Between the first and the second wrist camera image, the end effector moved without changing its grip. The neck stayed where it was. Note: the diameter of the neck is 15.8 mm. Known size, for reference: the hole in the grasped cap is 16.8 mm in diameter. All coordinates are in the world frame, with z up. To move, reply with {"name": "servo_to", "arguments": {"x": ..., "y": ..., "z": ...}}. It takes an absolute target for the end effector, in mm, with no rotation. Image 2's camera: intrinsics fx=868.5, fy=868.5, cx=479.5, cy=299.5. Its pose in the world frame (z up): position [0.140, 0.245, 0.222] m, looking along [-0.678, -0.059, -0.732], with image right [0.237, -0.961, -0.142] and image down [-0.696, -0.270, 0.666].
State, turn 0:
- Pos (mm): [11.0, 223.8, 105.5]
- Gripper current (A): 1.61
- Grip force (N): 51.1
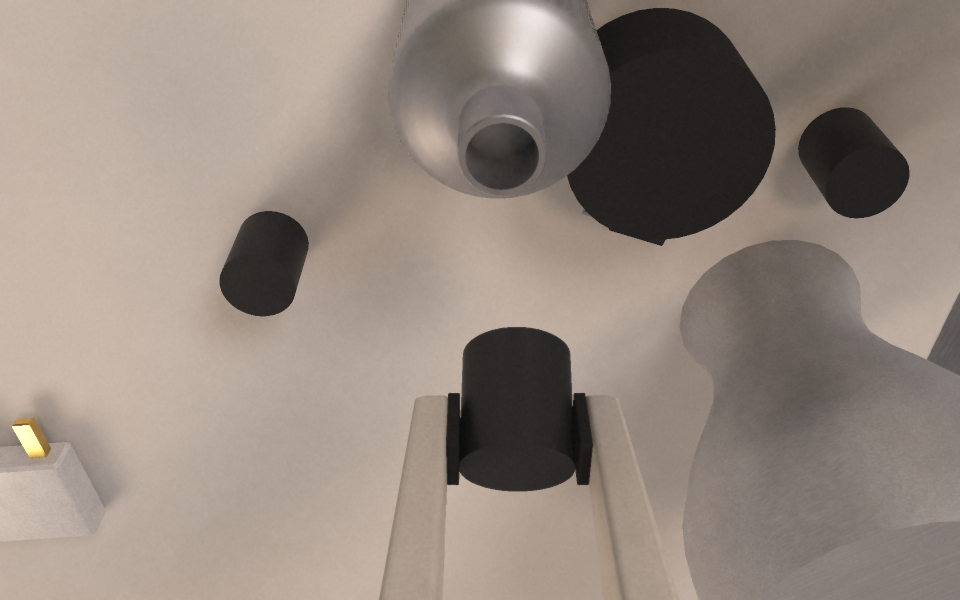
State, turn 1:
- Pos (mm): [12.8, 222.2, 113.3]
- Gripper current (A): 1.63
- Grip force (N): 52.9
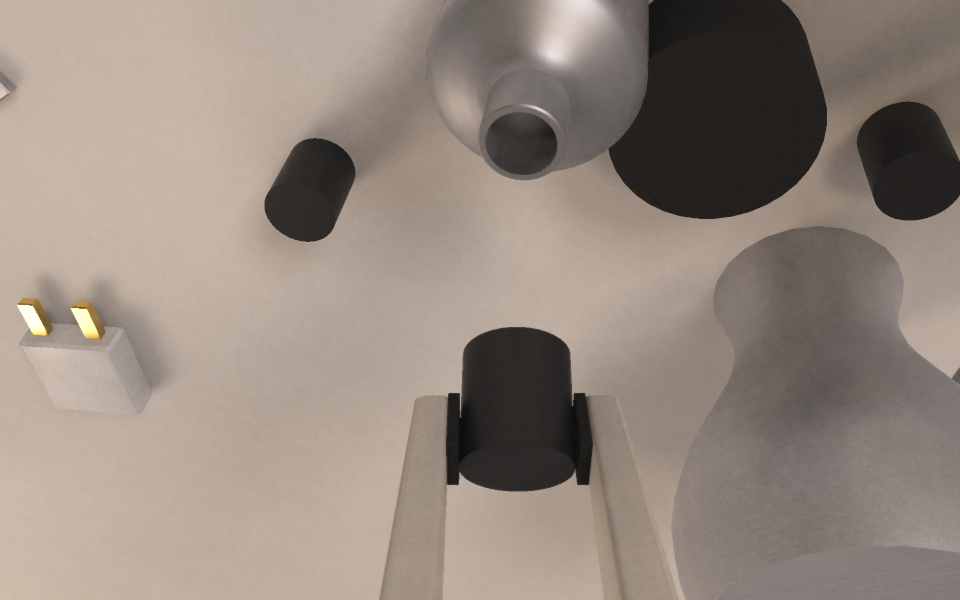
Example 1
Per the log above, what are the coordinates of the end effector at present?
[12.8, 222.2, 113.3]
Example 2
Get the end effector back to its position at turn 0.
{"name": "servo_to", "arguments": {"x": 11.0, "y": 223.8, "z": 105.5}}
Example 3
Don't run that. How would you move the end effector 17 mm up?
{"name": "servo_to", "arguments": {"x": 12.8, "y": 222.2, "z": 130.3}}
